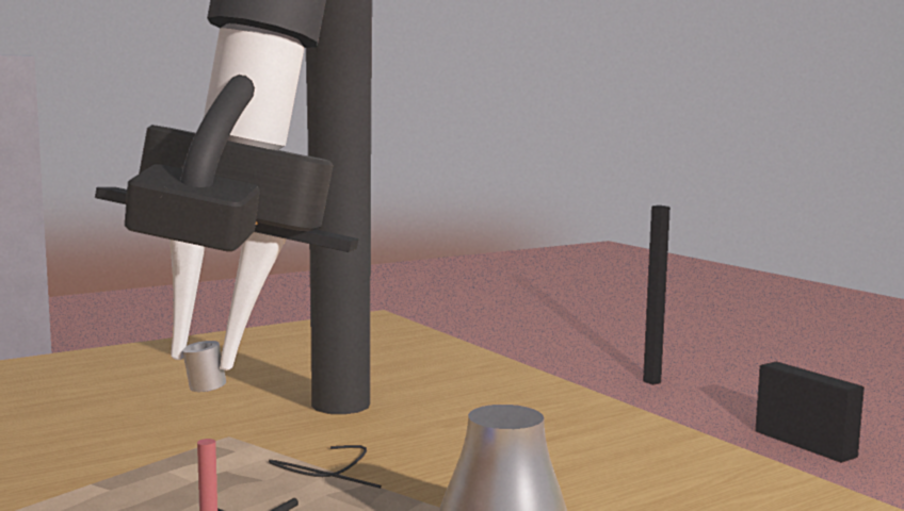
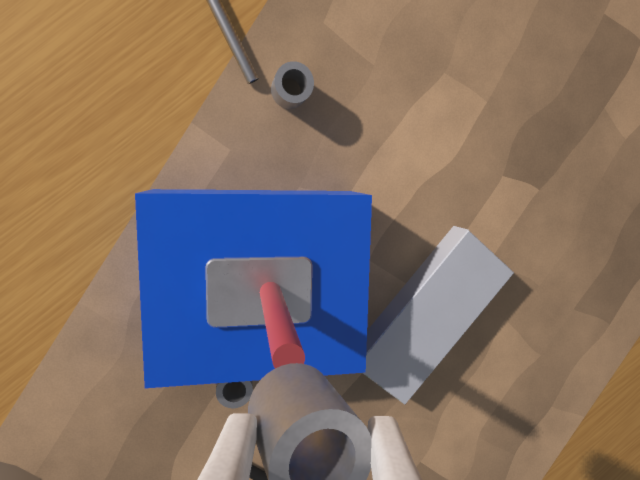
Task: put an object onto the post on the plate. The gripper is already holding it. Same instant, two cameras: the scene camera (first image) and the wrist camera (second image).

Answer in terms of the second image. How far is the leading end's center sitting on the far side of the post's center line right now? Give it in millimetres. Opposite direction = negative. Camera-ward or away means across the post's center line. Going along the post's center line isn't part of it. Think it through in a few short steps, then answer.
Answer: The second image: leading end at [291, 404], post at [288, 359]
The first image: leading end at [208, 385], post at [206, 441]
Let g be the gap along the axis, d the offset away from the second image's camera, and s the offset to the right in the second image
s ≈ -2.2 mm
In the second image it looks 9.3 mm out along the axis: 0.43 g + 0.9 d + 0.02 s = 9.3
In the first image it looks 28.5 mm out along the axis: 0.94 g + 0.34 d + 0.03 s = 28.5
Solving: g = 32.2 mm, d = -5.0 mm
Final answer: -5.0
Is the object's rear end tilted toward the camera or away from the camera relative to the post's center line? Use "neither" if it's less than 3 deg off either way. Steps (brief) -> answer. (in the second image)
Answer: Leading end at [291, 404]
20 mm back along its center line: [320, 458]
If it were straight, that would be at [305, 467]
The difference has a component of 3.0 px toward the camera
At about 5.19 px/mm, that's 3.0 / 5.19 = 0.6 mm
Its rear end leans asin(0.6 / 20) = 2° that way, so its leading end points away from the camera
Final answer: neither
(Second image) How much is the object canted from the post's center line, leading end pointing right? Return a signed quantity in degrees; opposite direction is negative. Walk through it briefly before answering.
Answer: Leading end at [291, 404]
20 mm back along its center line: [320, 458]
If it were straight, that would be at [305, 467]
The difference has a component of 16.9 px right
At about 5.95 px/mm, that's 16.9 / 5.95 = 2.8 mm
Its rear end leans asin(2.8 / 20) = 8° that way, so its leading end points left
Final answer: -8
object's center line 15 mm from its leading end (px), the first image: [202, 358]
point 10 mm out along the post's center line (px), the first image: [205, 423]
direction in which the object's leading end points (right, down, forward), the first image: [0.12, 0.97, 0.22]
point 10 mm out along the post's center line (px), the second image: [293, 374]
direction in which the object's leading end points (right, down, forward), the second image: [-0.31, -0.09, 0.94]
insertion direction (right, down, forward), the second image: [-0.19, -0.16, 0.97]
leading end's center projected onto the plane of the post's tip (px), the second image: [277, 345]
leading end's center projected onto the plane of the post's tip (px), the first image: [209, 444]
